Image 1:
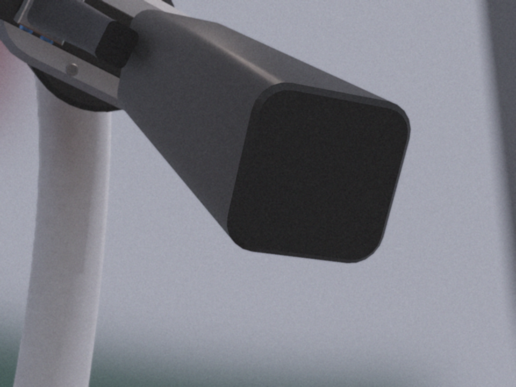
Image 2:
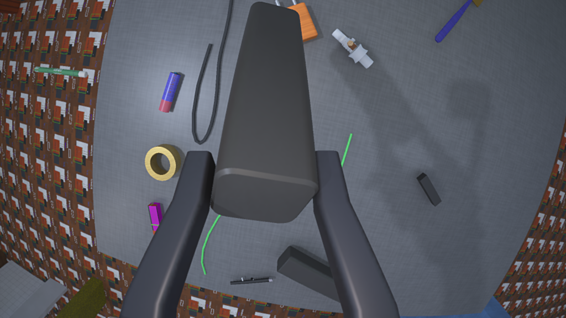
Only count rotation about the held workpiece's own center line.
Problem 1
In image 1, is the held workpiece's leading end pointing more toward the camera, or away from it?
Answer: toward
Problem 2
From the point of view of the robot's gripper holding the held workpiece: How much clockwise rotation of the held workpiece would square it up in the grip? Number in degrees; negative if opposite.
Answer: -16
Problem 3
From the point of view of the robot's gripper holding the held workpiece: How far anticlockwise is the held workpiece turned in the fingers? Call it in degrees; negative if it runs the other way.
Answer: -16
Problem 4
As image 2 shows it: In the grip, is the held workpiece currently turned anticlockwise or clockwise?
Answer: clockwise
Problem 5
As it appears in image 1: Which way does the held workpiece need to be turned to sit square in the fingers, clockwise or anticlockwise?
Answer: clockwise
